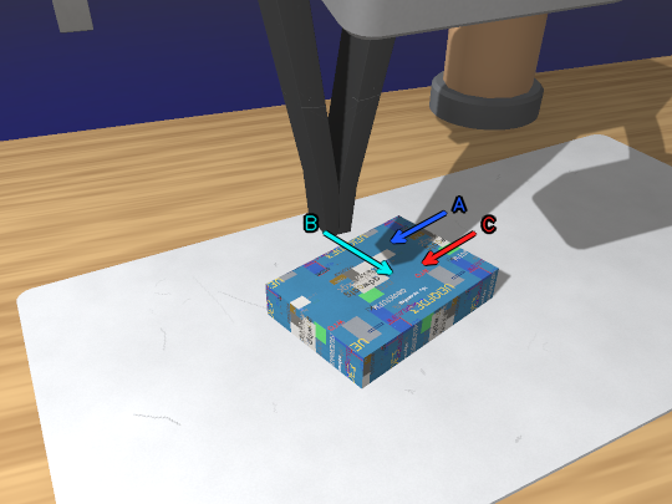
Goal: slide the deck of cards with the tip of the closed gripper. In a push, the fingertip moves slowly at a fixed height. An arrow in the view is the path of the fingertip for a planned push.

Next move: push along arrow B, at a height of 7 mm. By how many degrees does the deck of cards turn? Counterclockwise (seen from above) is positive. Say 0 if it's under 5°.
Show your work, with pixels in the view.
The push goes from (325, 232) to (389, 272).
In the view, it goes mostly right.
The center of mass is at (382, 291).
The push's line passes above the center of mass.
Pushing right, above the center of mass, turns it clockwise.
Answer: -23
